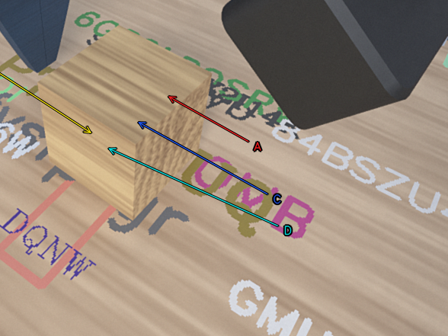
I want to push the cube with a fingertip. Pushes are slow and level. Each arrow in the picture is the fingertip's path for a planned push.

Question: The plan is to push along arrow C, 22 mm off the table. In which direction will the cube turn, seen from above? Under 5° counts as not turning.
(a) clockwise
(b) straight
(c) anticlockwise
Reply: b
